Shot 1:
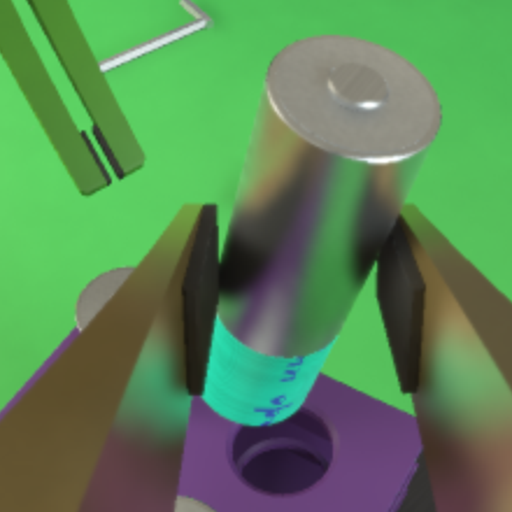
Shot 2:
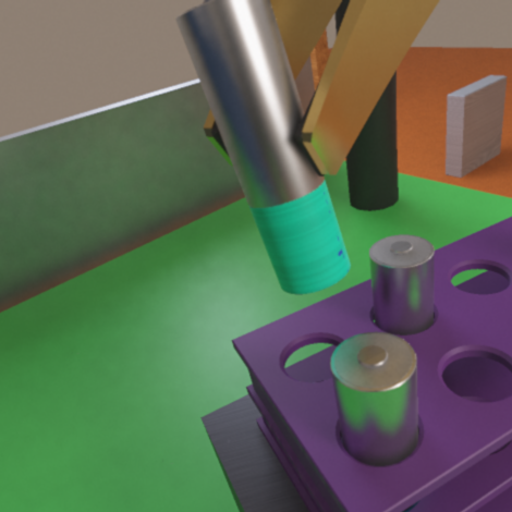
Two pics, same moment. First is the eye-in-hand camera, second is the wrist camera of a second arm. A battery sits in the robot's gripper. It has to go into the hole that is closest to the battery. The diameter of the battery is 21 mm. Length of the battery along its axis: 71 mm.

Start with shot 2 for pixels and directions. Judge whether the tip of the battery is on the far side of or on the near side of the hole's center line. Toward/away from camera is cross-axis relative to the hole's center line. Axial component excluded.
Near side
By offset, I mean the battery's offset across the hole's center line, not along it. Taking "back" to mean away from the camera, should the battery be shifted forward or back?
back
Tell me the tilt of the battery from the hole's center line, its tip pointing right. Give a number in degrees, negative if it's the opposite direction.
8.9
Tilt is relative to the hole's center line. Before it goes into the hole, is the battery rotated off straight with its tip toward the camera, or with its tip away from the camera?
It's rotated with its tip toward the camera.
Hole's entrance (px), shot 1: (282, 445)
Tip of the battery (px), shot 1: (251, 373)
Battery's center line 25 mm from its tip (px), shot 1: (279, 301)
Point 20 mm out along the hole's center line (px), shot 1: (283, 406)
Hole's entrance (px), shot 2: (315, 356)
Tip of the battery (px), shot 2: (315, 275)
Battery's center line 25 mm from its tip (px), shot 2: (287, 194)
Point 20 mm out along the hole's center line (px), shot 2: (306, 308)
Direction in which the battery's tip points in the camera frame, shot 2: [0.30, 0.83, 0.46]
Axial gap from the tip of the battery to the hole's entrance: 34 mm
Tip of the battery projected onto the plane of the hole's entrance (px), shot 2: (329, 360)
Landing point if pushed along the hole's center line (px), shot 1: (256, 444)
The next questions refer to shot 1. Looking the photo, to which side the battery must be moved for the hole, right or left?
Right
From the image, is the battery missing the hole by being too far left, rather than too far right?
Yes
